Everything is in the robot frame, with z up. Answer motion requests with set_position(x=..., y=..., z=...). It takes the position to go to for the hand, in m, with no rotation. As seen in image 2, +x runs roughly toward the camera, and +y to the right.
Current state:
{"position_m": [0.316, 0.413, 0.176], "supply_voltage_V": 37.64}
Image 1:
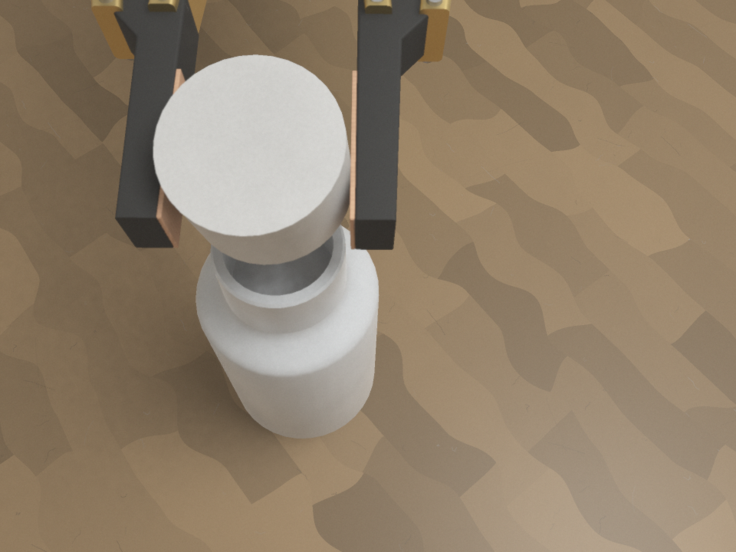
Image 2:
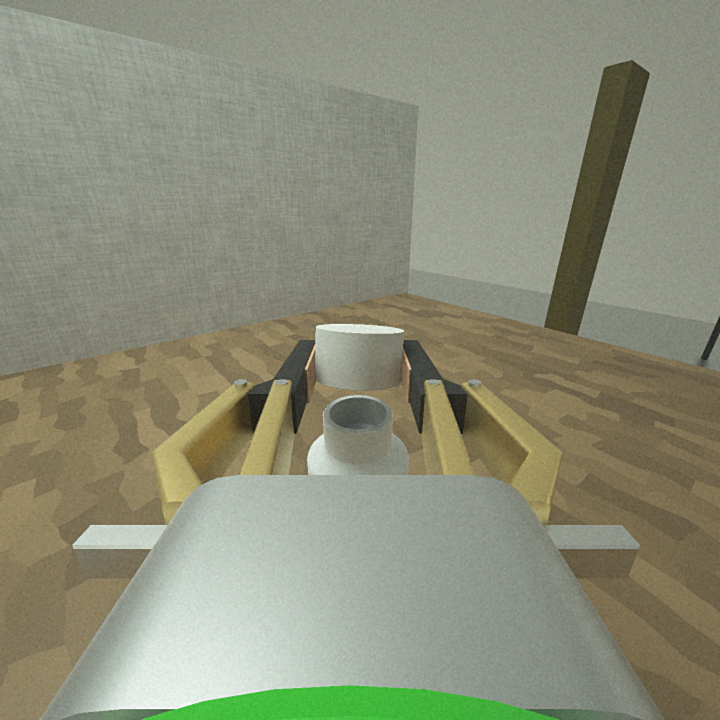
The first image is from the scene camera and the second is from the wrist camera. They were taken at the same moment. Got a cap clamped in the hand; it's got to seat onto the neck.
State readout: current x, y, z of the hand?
[0.316, 0.413, 0.176]
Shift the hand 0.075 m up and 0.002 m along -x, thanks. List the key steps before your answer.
Now at [0.316, 0.413, 0.176]
Move by [-0.002, 0.000, 0.075]
x: 0.316 - 0.002 = 0.314
y: 0.413 + 0.000 = 0.413
z: 0.176 + 0.075 = 0.251
Answer: set_position(x=0.314, y=0.413, z=0.251)
